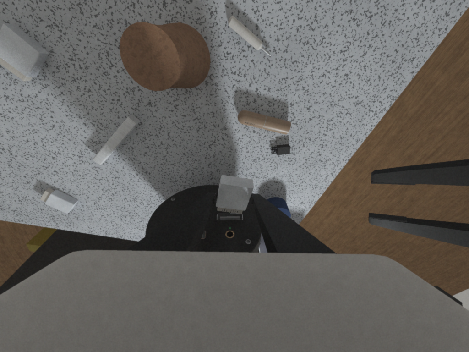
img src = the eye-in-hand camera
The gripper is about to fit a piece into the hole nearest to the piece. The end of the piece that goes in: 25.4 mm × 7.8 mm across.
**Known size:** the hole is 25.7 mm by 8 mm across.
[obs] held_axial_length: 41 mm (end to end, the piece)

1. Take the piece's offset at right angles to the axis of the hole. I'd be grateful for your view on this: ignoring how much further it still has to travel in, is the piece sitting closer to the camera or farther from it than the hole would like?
farther
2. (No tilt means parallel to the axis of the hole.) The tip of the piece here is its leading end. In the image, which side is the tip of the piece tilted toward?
Left
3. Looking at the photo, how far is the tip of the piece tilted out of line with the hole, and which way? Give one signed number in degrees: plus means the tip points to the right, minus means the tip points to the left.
-9°
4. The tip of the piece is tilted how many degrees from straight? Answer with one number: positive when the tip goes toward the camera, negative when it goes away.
-8°
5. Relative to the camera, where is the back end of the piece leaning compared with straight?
Toward the camera
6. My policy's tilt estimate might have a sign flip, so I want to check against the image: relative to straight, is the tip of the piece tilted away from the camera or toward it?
The tip is tilted away from the camera.
